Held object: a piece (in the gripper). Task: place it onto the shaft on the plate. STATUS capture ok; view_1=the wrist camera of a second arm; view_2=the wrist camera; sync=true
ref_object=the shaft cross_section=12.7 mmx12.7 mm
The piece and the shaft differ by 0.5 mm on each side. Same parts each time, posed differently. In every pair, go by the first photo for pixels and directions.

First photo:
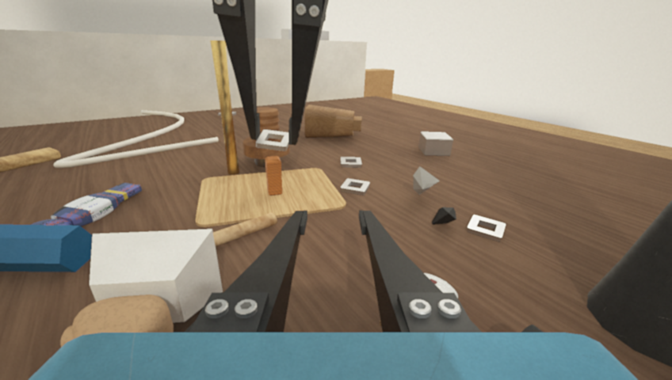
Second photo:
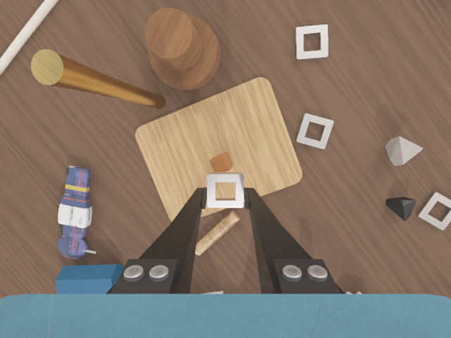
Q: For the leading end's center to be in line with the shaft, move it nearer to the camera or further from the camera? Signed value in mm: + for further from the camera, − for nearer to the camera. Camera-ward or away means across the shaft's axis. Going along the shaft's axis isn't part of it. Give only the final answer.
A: 15.0
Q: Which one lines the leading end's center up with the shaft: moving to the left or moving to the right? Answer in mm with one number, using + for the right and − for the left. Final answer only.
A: -2.3
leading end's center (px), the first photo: [274, 142]

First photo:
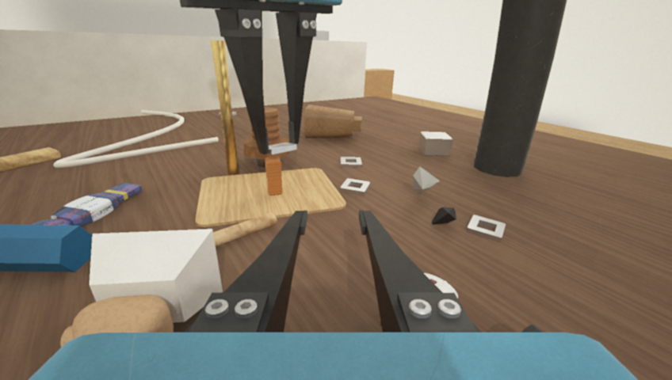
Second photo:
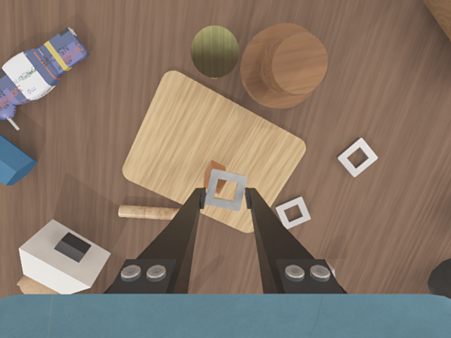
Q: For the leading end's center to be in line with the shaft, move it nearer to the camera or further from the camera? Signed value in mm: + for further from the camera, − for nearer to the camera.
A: -3.1
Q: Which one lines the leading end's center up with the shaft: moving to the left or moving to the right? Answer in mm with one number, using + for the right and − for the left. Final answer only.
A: -6.6
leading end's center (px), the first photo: [279, 150]

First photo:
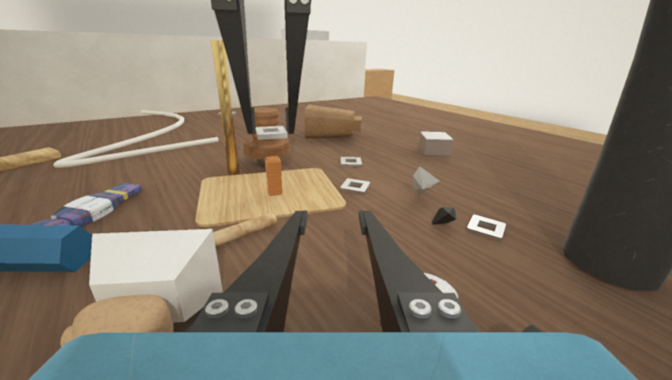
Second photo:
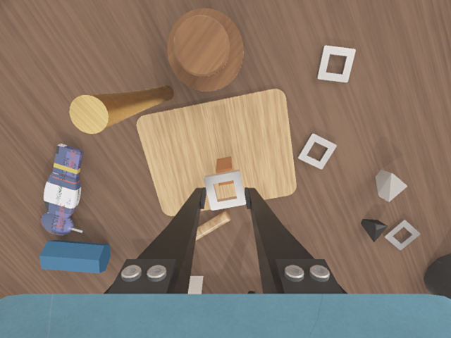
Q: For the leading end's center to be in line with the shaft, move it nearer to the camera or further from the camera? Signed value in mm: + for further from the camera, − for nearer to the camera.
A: 0.0
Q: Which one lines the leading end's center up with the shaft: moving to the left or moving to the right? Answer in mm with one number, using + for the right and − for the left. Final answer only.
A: 0.1
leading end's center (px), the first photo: [271, 135]

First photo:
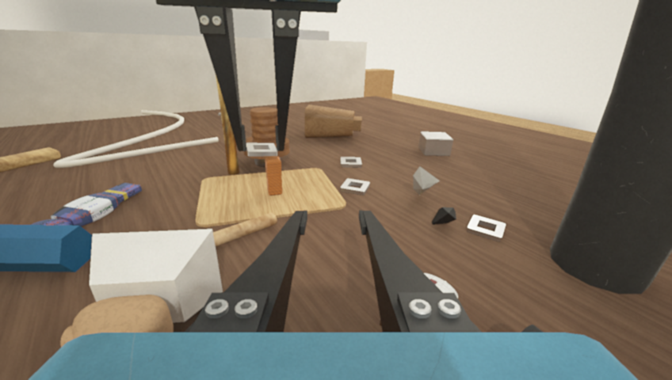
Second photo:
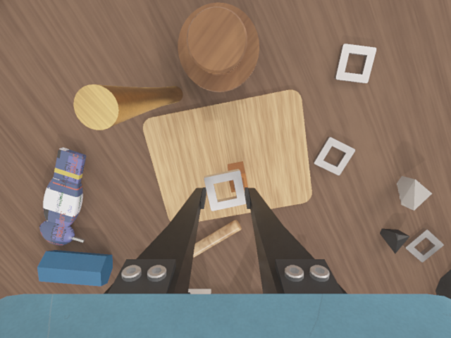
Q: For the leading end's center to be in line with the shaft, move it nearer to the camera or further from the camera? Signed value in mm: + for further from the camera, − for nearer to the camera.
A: 0.3
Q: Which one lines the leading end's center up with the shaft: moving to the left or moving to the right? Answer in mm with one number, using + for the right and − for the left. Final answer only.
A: 9.6
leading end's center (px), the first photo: [261, 152]
